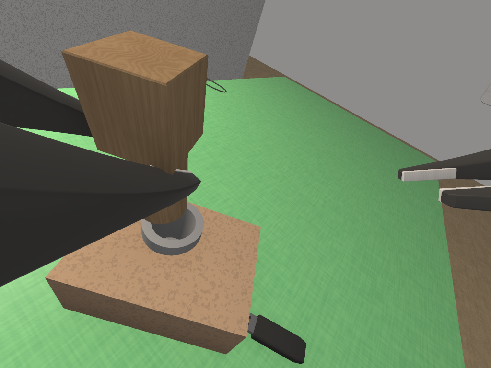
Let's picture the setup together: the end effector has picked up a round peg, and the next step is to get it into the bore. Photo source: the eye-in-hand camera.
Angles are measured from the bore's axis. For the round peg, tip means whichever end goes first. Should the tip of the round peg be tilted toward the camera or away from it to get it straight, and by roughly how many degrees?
Toward the camera, 4°
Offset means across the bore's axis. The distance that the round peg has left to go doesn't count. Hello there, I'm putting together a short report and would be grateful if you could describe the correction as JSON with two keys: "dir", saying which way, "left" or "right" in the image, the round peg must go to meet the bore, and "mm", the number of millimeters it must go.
{"dir": "right", "mm": 8.4}
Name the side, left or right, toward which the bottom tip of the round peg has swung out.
right
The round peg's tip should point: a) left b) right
a
